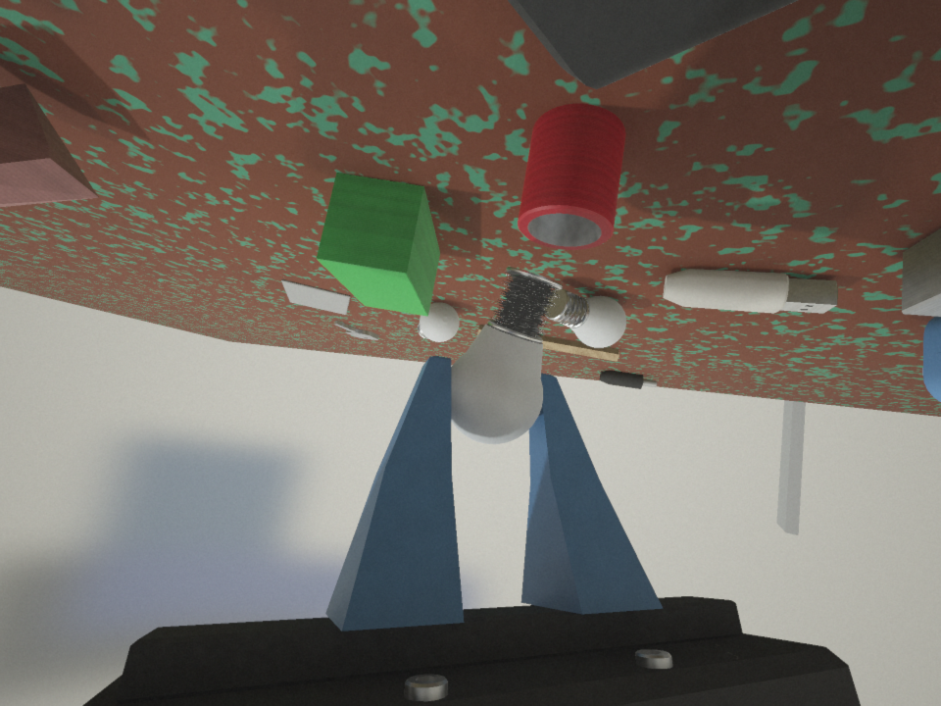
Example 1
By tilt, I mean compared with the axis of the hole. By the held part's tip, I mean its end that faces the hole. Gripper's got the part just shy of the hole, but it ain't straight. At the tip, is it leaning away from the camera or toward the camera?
Toward
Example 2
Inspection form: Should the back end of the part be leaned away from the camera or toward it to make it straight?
The back end should be leaned 15.6° toward the camera.
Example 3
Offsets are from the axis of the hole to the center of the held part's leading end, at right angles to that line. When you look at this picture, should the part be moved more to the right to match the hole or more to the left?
right
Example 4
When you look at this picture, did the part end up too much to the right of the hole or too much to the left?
left
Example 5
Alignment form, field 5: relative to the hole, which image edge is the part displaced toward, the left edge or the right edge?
Left edge
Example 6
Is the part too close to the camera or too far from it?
Too far
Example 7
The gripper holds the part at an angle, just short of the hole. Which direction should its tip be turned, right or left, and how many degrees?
Left, 11.3 degrees
